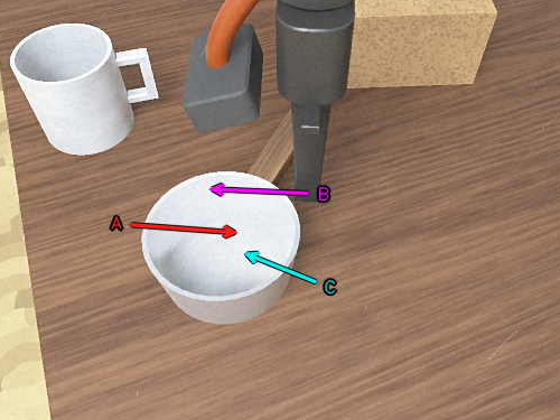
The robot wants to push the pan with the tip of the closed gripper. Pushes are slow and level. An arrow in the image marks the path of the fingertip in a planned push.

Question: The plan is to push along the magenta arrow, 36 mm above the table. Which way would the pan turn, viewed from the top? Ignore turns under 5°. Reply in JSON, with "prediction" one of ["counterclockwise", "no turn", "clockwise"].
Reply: {"prediction": "counterclockwise"}
